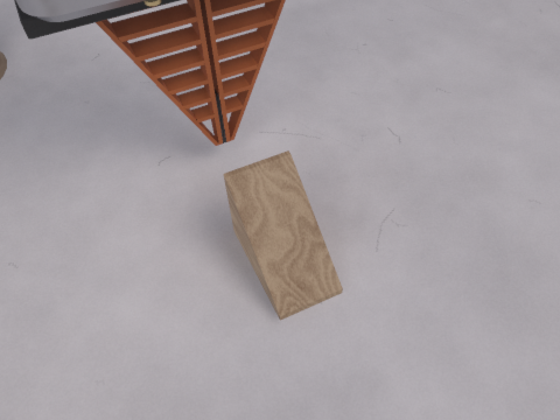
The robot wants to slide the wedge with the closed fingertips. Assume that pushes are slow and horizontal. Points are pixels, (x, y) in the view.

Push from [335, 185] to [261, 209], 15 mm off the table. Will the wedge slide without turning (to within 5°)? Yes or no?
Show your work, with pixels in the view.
In the view, it goes mostly left.
The center of mass is at [277, 231]. Projected to the push's height, it's at [277, 226].
The push's line passes above the center of mass.
Pushing left, above the center of mass, turns it counterclockwise.
Answer: No
